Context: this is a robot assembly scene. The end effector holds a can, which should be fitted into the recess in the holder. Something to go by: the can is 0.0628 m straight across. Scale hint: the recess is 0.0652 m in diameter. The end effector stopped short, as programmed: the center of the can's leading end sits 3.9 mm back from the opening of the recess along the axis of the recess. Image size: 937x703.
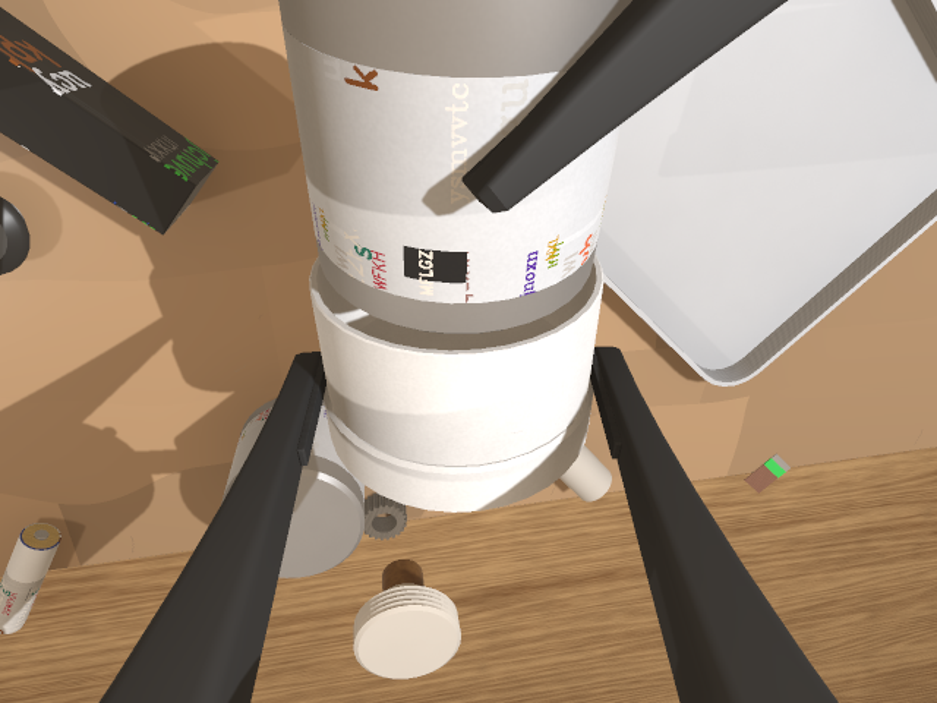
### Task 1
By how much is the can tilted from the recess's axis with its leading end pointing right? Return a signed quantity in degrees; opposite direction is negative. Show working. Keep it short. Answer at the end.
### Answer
Leading end at [456, 249]
50 mm back along its center line: [461, 17]
If it were straight, that would be at [452, 9]
The difference has a component of 9.0 px right
At about 5.49 px/mm, that's 9.0 / 5.49 = 1.6 mm
Its tail end leans asin(1.6 / 50) = 2° that way, so its leading end points left
Final answer: -2
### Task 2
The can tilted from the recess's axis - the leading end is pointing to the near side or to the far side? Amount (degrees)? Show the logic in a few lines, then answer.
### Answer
Leading end at [456, 249]
50 mm back along its center line: [461, 17]
If it were straight, that would be at [452, 9]
The difference has a component of 5.6 px to the near side
At about 1.08 px/mm, that's 5.6 / 1.08 = 5.2 mm
Its tail end leans asin(5.2 / 50) = 6° that way, so its leading end points to the far side
Final answer: 6° to the far side
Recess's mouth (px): [456, 265]
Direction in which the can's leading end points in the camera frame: [-0.03, 0.72, 0.69]
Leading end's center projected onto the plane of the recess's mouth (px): [456, 264]
